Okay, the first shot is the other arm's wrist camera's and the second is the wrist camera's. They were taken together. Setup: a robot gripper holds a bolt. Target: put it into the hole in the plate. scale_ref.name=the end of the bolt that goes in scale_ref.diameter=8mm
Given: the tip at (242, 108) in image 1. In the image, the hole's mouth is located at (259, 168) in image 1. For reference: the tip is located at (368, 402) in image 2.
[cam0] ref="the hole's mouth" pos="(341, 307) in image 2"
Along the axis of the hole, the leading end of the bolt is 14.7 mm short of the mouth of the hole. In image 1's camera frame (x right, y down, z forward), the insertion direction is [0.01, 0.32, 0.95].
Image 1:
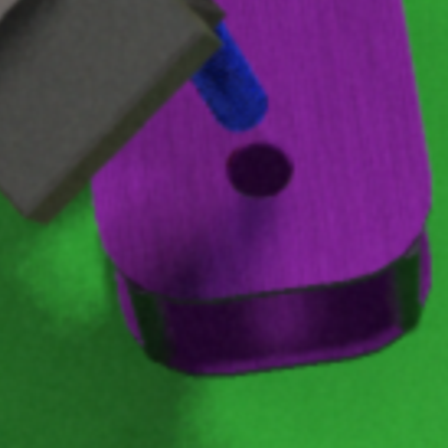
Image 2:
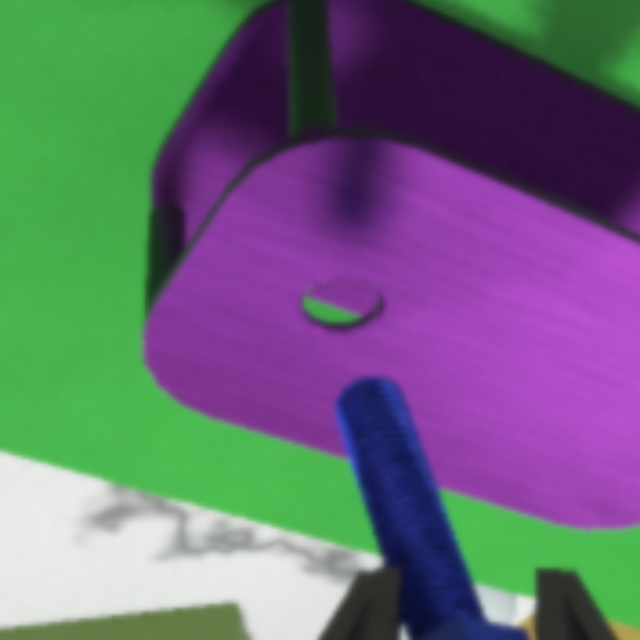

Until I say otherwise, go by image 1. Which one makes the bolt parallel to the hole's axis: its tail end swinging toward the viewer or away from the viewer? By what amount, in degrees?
toward, 2.6 deg
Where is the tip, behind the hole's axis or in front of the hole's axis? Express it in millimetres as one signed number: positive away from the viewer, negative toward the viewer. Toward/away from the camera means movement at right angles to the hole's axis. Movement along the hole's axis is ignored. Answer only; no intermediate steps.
1.8
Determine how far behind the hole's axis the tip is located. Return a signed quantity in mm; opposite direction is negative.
1.8
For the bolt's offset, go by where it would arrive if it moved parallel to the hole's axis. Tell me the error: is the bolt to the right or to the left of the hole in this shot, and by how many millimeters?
To the left, 1.2 millimeters
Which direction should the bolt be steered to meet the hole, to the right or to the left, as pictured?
It should be steered to the right.
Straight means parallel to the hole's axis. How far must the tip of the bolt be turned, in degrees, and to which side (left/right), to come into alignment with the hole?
13.1 degrees, left
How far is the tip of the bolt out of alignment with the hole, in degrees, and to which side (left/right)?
13.1 degrees, right
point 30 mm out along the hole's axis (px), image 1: (244, 62)
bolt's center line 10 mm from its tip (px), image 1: (220, 72)
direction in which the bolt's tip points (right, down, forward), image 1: [0.24, 0.32, 0.92]
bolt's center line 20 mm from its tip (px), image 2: (411, 526)
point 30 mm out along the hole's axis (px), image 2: (357, 516)
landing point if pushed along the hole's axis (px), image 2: (360, 305)
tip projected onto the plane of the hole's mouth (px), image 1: (249, 158)
